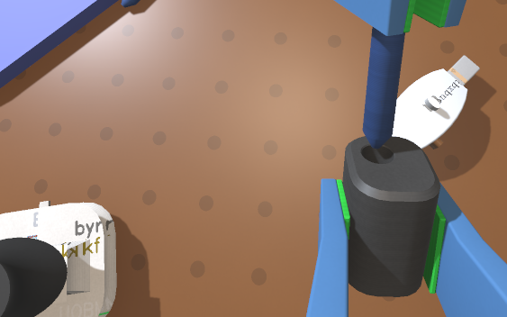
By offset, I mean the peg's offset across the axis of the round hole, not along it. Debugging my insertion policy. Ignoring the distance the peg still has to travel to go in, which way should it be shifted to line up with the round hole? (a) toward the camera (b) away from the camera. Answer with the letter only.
a
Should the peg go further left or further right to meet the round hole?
right
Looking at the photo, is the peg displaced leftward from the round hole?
Yes
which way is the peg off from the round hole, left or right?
left
